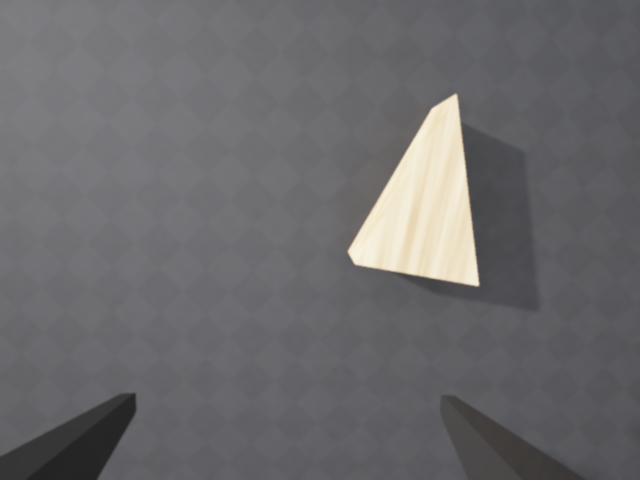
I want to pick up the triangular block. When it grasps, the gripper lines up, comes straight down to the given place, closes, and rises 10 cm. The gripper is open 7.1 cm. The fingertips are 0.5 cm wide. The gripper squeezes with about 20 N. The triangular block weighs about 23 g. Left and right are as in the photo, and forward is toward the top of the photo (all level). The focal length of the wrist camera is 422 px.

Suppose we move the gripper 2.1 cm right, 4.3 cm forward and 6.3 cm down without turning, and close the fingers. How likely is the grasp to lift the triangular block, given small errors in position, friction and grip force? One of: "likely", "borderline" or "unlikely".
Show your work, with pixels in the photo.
Open fingertips: (256, 203) and (447, 206)
Their height above the table: 1.6 cm
Way in: a finger hits the triangular block at (463, 201).
Answer: unlikely
